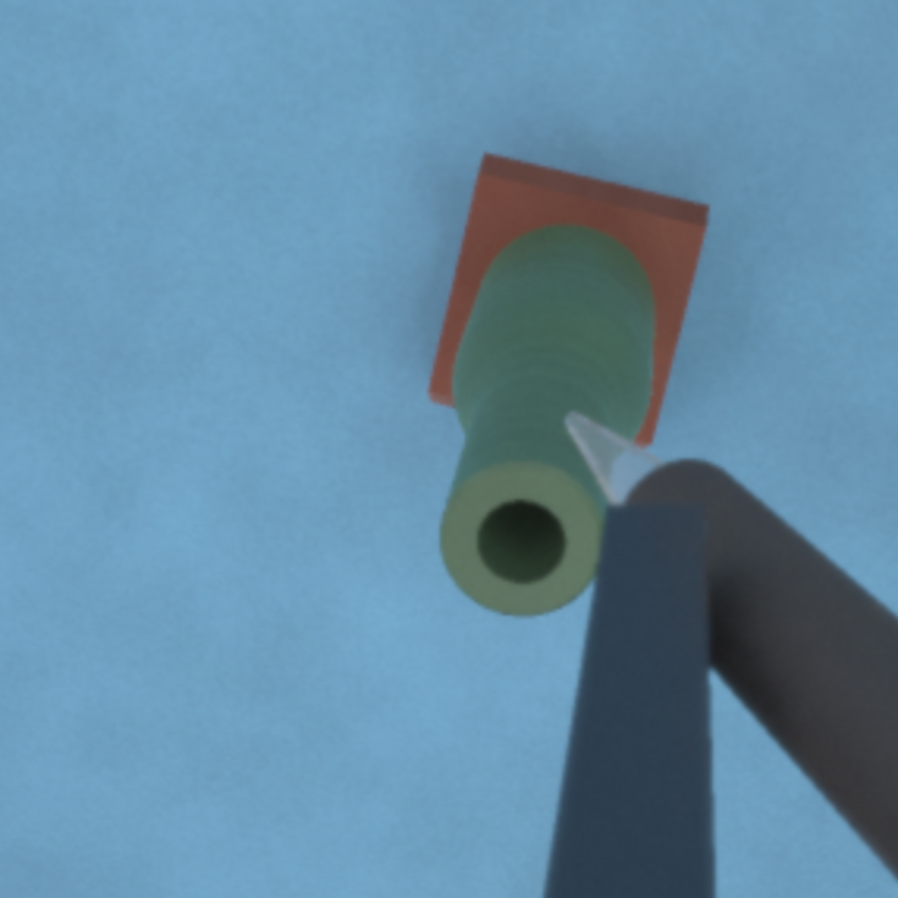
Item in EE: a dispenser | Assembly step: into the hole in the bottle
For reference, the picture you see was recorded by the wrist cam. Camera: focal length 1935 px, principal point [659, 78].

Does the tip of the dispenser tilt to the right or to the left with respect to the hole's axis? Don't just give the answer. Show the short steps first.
Tip at [572, 419]
30 mm back along its center line: [750, 594]
If it were straight, that would be at [538, 643]
The difference has a component of 202.2 px to the right
At about 20.88 px/mm, that's 202.2 / 20.88 = 9.7 mm
Its rear end leans asin(9.7 / 30) = 19° that way, so its tip points to the left
Answer: left
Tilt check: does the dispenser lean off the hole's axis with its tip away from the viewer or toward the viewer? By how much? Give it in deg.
7 deg away
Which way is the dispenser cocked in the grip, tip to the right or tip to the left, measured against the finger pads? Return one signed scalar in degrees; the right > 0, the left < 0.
-19
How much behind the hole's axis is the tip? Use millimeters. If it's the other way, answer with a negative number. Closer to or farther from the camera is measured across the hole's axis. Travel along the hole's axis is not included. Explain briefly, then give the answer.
Tip at [572, 419], hole at [521, 541]
Gap along the axis ≈ 7.8 mm
Pushed straight in, it lands at [578, 378]
Its miss has a component of 171.0 px toward the viewer
Scale that way ≈ 14.08 px/mm
Offset = 171.0 / 14.08 = 12.1 mm
Answer: -12.1
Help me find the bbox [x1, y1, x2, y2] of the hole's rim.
[477, 499, 566, 583]
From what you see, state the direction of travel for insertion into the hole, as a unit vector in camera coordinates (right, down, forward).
[0.01, -0.18, 0.98]
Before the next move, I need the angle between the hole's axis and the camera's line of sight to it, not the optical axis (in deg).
24
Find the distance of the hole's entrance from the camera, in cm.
13.5 cm
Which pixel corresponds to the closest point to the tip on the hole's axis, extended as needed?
[511, 592]
